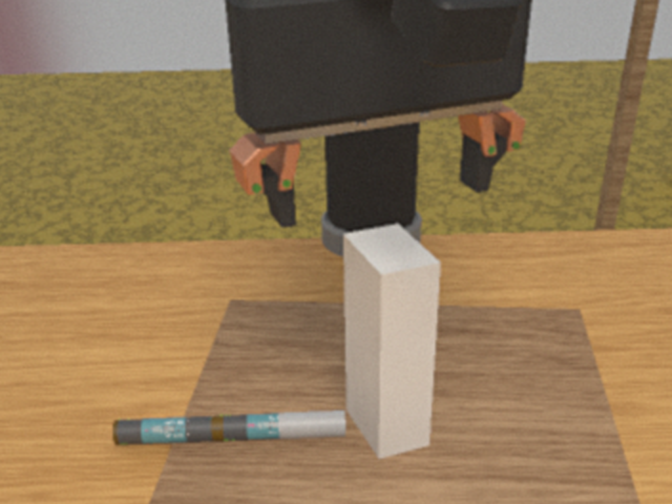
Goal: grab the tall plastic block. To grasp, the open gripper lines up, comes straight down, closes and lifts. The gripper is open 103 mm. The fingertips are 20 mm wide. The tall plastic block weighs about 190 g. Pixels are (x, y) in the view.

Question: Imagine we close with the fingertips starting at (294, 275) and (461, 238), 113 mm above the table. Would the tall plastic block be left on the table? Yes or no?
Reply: No
